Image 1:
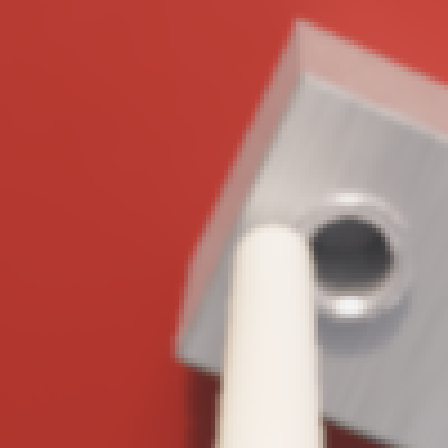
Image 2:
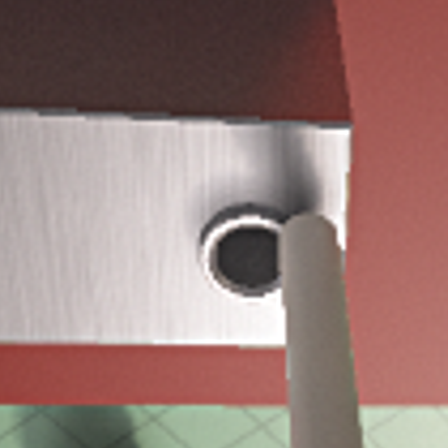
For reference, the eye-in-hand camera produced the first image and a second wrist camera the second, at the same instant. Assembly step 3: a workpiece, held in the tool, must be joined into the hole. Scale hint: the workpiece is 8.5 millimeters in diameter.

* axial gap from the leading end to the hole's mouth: 0.1 mm
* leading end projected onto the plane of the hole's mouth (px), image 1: [272, 263]
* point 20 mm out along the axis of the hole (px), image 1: [356, 309]
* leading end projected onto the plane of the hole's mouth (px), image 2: [309, 239]
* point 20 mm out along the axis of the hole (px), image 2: [254, 346]
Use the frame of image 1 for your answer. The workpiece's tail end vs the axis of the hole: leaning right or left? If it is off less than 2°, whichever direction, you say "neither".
neither
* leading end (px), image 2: [309, 239]
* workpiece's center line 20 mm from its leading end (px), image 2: [316, 323]
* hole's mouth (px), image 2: [251, 261]
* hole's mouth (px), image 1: [349, 260]
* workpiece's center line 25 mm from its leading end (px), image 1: [271, 326]
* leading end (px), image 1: [272, 263]
